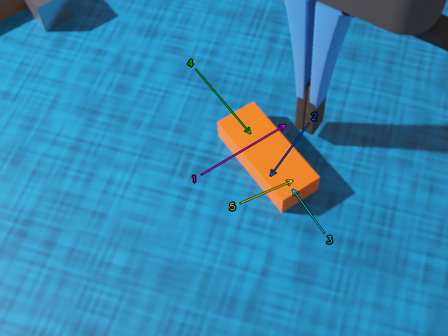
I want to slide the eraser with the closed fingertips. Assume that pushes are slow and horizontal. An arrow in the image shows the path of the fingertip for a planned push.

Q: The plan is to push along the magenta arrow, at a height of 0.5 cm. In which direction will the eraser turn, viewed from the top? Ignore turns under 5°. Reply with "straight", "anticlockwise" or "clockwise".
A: clockwise
